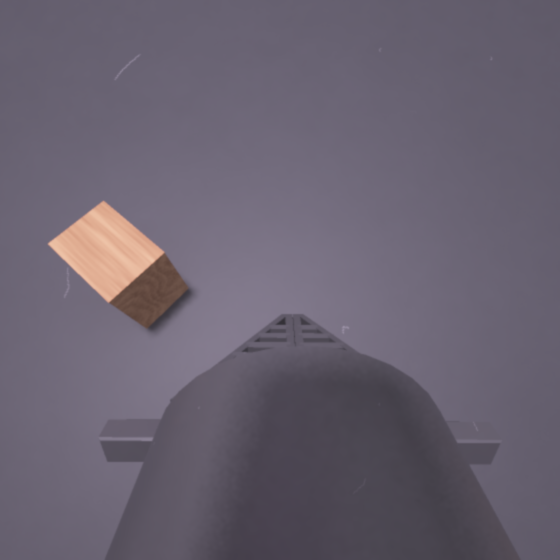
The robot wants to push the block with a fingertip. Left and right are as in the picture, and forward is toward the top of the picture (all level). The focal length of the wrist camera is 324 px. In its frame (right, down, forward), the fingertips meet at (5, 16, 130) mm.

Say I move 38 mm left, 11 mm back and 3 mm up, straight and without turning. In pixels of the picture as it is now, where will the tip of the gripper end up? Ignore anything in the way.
(191, 347)

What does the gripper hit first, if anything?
Nothing

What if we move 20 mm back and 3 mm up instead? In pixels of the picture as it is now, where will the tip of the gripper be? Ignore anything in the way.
(293, 371)

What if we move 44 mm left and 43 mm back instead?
(166, 441)

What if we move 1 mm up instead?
(292, 319)

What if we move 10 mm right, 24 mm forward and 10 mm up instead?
(316, 254)
